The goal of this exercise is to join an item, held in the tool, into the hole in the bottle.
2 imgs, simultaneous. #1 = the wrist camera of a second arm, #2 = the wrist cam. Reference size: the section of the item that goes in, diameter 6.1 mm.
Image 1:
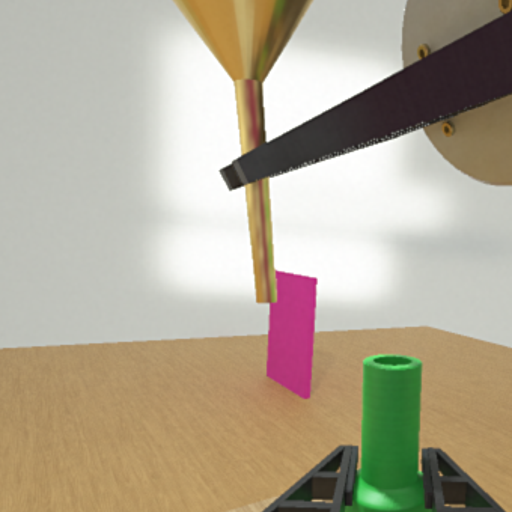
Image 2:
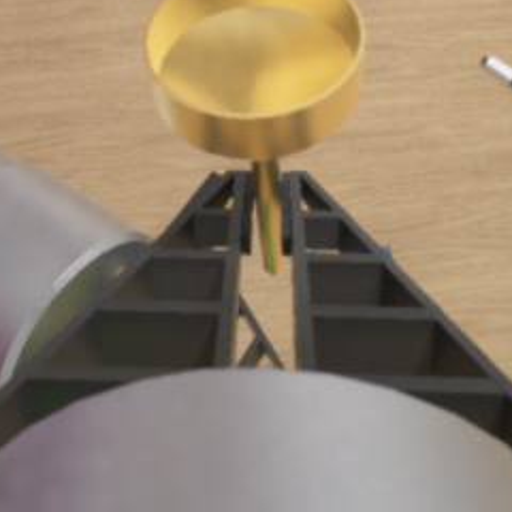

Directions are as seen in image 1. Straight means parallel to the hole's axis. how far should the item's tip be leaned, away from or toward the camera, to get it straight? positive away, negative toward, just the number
-5°

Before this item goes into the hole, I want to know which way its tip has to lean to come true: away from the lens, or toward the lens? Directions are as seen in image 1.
Toward the lens

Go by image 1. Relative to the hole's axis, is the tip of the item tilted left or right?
Right

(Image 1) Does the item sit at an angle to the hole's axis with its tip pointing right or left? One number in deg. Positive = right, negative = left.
+3
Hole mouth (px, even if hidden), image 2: [270, 456]
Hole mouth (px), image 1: [392, 360]

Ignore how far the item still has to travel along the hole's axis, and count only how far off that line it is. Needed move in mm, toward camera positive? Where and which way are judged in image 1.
-14.8 mm
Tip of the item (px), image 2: [273, 265]
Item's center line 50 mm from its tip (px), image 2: [262, 138]
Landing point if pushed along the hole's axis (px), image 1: [267, 375]
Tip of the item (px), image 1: [266, 301]
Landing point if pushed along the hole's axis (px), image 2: [272, 291]
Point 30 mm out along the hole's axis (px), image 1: [395, 253]
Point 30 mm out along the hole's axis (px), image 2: [271, 428]
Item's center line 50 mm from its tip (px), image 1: [247, 68]

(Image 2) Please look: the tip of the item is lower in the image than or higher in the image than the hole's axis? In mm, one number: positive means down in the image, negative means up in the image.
-35.4

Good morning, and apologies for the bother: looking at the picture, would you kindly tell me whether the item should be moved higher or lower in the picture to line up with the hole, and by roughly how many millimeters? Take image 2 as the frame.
Lower, by 35.4 mm
